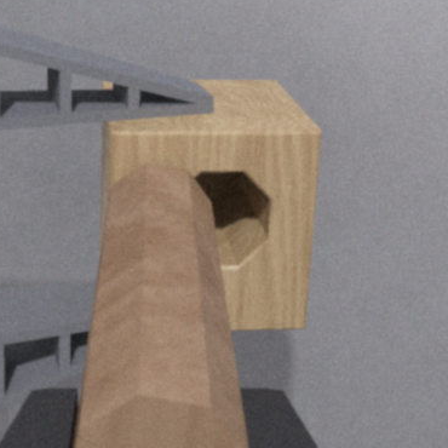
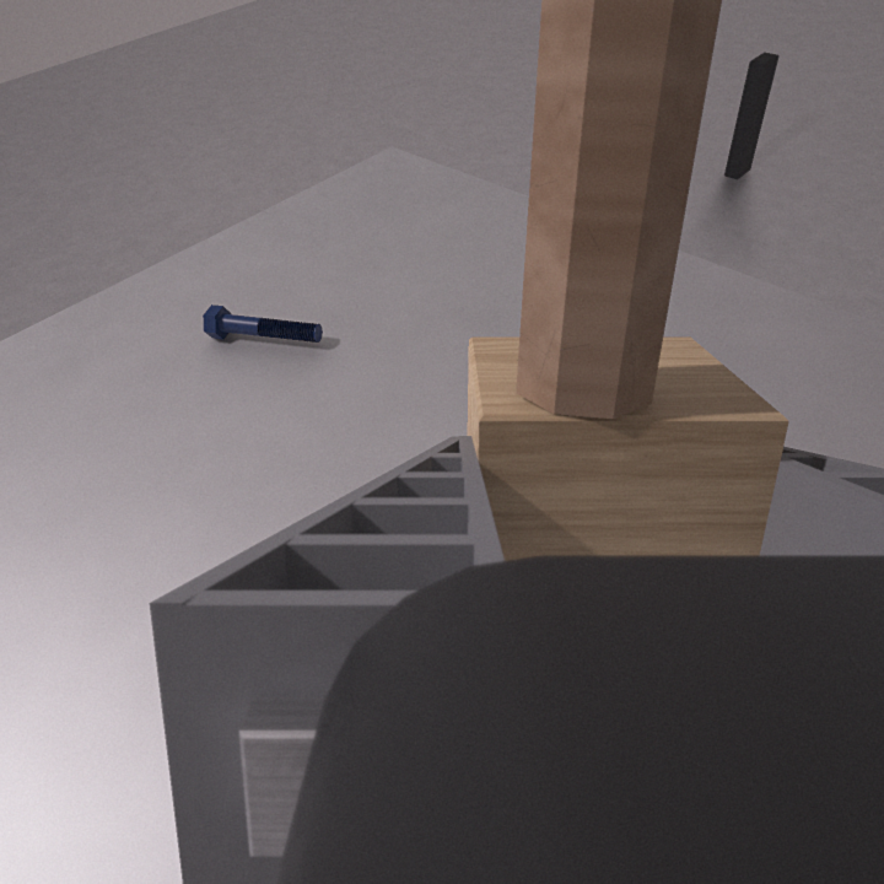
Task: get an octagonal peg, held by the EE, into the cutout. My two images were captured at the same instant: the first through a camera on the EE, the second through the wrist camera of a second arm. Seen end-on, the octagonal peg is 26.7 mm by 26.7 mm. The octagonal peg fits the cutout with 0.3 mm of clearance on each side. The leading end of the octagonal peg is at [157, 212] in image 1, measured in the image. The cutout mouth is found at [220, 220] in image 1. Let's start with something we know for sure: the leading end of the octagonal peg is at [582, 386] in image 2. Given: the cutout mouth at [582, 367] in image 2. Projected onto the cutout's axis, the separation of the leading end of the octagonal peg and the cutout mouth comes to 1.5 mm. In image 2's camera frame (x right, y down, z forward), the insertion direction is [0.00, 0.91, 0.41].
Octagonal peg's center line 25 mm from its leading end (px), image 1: [157, 255]
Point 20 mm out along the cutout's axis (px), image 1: [233, 253]
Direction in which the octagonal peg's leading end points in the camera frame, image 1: [0.00, -0.26, 0.96]
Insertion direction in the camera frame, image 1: [-0.10, -0.26, 0.96]
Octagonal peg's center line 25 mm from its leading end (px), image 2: [596, 266]
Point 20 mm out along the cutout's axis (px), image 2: [590, 280]
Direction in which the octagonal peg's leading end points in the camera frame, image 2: [-0.01, 0.87, 0.50]
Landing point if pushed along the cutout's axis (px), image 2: [582, 393]
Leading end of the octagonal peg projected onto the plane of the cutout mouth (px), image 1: [157, 210]

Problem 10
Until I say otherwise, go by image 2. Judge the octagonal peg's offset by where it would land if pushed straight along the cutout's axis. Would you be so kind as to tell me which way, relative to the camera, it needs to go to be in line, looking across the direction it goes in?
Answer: Away from the camera

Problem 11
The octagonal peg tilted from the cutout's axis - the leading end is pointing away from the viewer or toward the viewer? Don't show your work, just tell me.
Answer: Away

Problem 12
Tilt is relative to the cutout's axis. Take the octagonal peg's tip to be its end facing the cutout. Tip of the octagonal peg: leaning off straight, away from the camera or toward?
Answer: Away

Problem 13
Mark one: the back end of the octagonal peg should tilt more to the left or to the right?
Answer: left

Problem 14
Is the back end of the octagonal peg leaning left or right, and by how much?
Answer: Right, 2°
